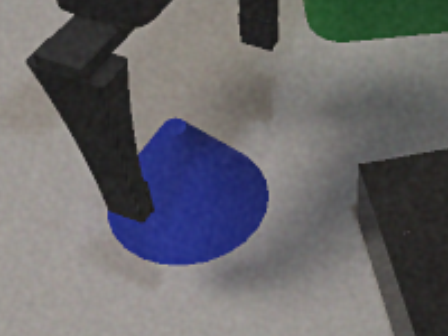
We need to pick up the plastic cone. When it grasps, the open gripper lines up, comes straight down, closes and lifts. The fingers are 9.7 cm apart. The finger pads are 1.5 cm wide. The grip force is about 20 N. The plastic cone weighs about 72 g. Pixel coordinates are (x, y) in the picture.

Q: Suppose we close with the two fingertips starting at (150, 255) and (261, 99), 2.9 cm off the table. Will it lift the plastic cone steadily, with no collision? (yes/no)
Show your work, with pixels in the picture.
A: Way in: clear.
The fingers overlap it by 1.4 cm from their tips.
They meet a corner or a slope.
That's too steep for friction to hold.
Answer: no
